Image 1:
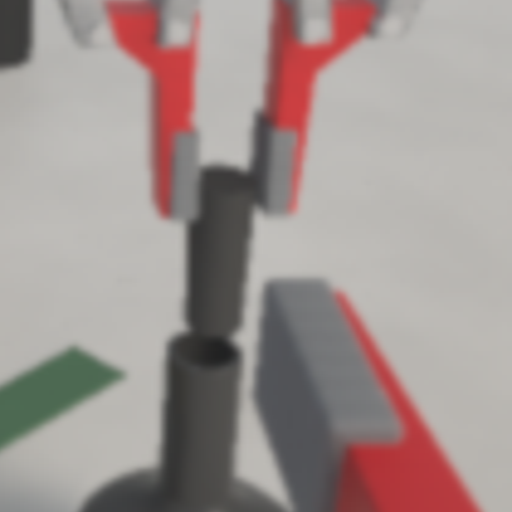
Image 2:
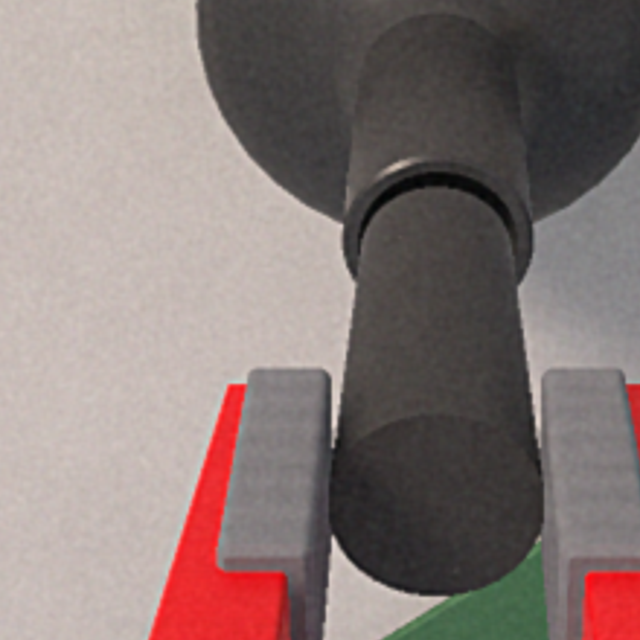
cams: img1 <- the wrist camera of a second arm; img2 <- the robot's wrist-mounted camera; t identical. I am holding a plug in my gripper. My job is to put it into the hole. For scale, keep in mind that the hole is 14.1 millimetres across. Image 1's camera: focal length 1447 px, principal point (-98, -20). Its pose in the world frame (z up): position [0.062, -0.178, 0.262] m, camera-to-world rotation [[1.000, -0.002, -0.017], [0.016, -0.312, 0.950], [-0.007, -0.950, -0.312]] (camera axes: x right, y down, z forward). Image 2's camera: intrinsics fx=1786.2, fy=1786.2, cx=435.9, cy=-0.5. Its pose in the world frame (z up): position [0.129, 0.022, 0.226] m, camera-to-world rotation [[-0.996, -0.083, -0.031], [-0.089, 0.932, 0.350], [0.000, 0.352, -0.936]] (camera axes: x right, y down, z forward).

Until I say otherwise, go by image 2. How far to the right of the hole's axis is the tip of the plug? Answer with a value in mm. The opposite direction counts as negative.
-0.1

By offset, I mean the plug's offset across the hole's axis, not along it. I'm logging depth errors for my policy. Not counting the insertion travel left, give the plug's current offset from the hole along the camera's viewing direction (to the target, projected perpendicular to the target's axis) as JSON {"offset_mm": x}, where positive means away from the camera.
{"offset_mm": -4.0}

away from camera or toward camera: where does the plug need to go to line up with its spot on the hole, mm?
away from camera, 4.0 mm
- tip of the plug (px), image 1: (213, 321)
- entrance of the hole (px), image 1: (204, 349)
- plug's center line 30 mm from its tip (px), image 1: (221, 193)
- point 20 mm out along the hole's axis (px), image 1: (210, 267)
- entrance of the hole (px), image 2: (438, 244)
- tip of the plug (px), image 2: (436, 255)
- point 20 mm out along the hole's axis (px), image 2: (438, 368)
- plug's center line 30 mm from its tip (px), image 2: (436, 475)
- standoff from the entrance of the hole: 9.4 mm
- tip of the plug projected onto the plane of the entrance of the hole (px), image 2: (436, 203)
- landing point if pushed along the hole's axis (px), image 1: (210, 359)

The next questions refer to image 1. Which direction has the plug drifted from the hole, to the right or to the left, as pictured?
It has drifted to the right.
